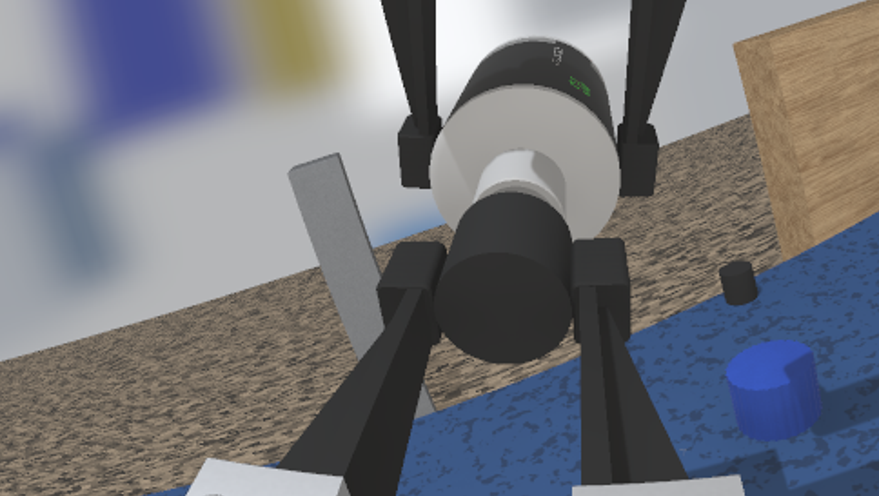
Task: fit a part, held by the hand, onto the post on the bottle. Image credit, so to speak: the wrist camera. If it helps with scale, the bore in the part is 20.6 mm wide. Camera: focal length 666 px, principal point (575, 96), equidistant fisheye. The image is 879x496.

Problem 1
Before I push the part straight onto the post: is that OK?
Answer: Yes. It's lined up and straight, so guide it straight on.
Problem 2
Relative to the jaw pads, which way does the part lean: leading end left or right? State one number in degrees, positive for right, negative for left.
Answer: 0.0
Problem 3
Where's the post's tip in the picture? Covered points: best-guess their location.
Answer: (517, 222)
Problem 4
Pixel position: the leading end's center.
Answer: (513, 244)
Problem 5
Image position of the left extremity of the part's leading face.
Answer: (455, 233)
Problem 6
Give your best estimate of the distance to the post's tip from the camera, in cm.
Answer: 14.0 cm
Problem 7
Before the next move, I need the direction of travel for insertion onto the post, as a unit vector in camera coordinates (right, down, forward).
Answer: [0.00, -0.29, 0.96]
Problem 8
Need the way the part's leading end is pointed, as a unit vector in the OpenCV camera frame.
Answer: [0.00, -0.29, 0.96]
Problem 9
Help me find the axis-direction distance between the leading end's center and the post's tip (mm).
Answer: 9 mm
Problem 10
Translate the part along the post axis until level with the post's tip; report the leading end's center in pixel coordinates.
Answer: (517, 222)
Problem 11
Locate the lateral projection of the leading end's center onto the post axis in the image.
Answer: (513, 244)
